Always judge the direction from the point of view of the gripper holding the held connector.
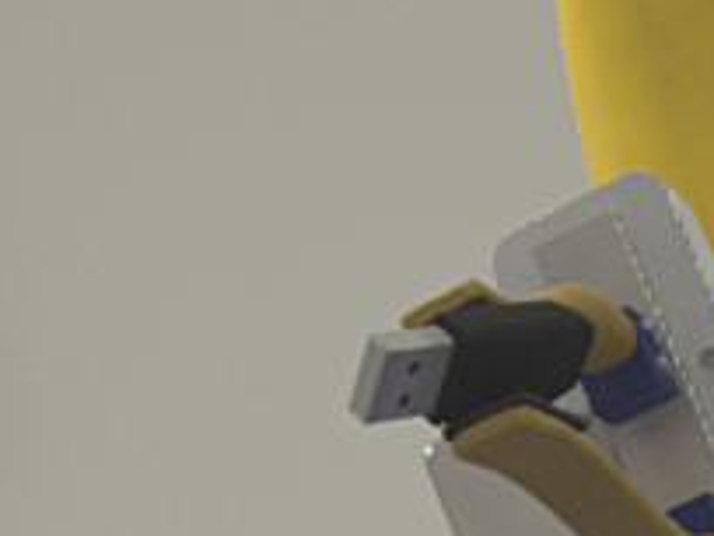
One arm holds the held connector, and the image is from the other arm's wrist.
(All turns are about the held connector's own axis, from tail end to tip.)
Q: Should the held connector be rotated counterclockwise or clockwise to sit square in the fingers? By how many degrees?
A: counterclockwise, 30.8°
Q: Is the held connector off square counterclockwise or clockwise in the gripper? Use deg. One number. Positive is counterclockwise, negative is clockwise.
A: -30.8
